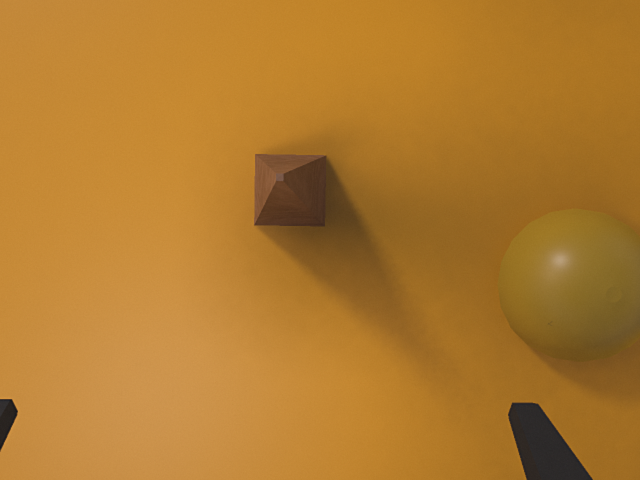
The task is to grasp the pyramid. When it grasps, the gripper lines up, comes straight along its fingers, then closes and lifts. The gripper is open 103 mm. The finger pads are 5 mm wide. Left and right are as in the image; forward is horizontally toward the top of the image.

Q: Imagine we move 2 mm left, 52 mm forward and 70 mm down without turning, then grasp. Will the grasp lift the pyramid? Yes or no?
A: Yes

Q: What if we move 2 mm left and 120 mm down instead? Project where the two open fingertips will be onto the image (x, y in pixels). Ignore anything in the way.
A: (161, 310) and (404, 312)

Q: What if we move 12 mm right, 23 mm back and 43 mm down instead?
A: (139, 434) and (497, 436)

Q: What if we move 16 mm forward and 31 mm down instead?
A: (77, 304) and (469, 307)

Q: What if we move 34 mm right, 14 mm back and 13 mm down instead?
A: (196, 443) and (635, 445)

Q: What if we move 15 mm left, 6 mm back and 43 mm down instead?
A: (42, 376) and (402, 379)
